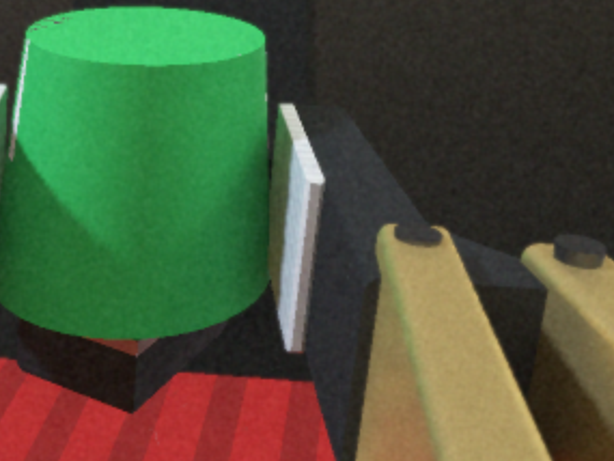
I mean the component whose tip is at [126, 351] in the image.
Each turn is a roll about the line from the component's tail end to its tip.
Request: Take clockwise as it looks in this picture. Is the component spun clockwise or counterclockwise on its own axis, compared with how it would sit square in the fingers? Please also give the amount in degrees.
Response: 28° clockwise

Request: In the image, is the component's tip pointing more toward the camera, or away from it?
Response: Away
